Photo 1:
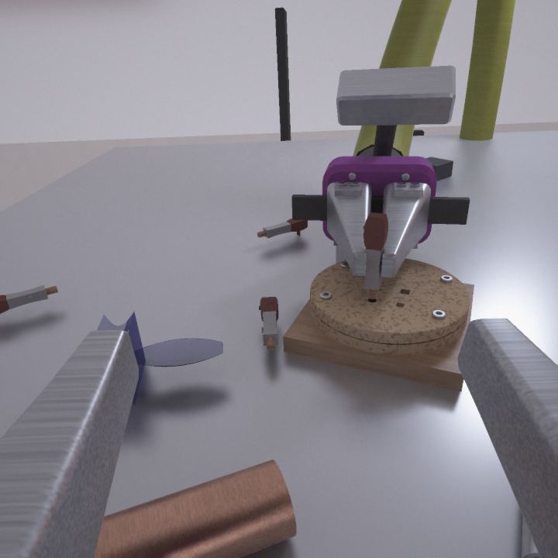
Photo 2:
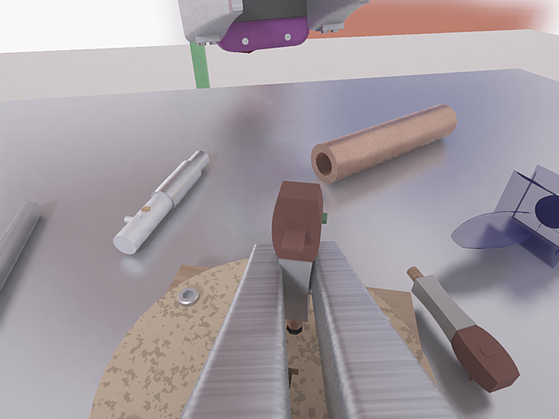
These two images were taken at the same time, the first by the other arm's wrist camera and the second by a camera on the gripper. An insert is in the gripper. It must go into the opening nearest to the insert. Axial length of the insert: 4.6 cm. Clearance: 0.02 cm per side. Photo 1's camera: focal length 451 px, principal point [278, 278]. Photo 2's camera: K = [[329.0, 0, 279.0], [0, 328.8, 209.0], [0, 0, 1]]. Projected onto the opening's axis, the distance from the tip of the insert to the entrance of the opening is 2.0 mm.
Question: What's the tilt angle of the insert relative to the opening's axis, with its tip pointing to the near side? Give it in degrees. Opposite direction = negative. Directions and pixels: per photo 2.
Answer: 0.0
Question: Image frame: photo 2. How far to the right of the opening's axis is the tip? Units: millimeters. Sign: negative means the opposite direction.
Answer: 0
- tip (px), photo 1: [372, 297]
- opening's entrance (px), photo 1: [372, 300]
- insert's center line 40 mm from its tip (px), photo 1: [376, 227]
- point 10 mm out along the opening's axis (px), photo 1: [373, 284]
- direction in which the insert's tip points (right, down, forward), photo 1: [0.05, 0.88, 0.47]
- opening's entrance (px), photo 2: [294, 327]
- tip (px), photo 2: [294, 323]
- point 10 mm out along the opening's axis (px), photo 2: [295, 306]
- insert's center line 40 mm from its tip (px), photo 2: [298, 214]
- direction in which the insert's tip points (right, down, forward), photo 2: [0.01, 0.80, 0.60]
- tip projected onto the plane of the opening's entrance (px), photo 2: [294, 327]
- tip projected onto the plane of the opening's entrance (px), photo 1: [372, 300]
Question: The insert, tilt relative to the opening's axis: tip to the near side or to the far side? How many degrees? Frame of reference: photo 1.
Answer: 0.0°
